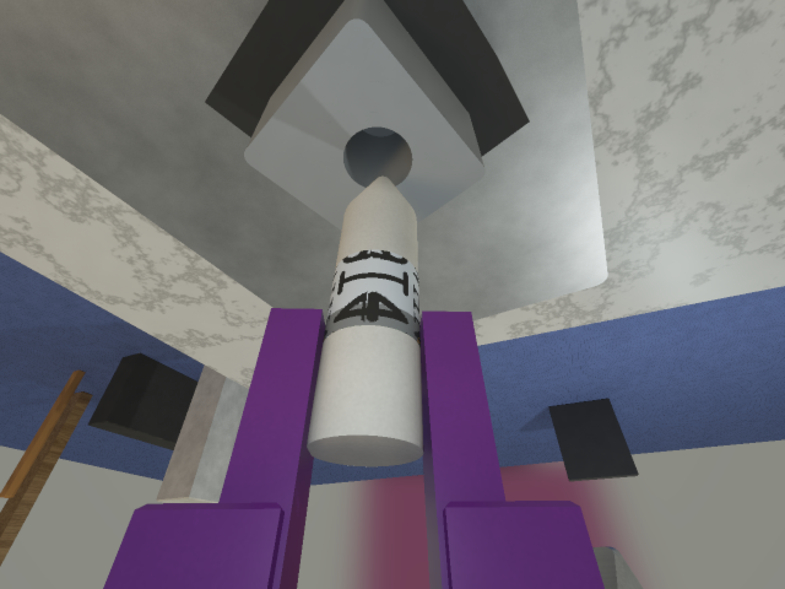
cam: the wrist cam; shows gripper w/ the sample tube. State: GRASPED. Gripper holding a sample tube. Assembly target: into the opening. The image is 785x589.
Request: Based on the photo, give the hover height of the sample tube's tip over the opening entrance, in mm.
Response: 7.9 mm
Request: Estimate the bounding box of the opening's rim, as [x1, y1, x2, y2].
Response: [343, 127, 412, 189]
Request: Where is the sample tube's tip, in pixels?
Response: (383,183)
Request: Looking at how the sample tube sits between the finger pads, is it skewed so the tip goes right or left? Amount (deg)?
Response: Right, 1 degree
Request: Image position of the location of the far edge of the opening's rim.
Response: (377,190)
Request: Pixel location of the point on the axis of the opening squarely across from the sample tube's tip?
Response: (377,173)
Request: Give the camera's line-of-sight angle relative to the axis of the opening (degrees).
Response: 31 degrees
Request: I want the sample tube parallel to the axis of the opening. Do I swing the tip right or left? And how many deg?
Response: Left, 1 degree
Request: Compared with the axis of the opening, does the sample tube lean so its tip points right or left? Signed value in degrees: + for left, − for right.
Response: -1
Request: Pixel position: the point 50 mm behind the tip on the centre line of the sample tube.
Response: (375,291)
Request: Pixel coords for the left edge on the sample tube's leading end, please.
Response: (374,182)
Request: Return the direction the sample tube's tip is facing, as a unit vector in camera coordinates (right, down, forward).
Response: [0.01, -0.78, 0.62]
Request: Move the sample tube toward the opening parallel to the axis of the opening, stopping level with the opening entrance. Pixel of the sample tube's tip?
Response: (383,170)
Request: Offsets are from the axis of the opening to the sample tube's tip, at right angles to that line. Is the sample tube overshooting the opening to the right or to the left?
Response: right
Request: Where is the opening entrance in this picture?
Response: (378,160)
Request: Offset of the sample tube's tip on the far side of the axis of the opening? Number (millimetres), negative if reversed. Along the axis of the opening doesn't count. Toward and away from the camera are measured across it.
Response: 4.0
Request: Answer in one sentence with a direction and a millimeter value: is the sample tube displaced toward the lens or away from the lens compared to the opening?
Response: It is displaced 4.0 mm away from the lens.
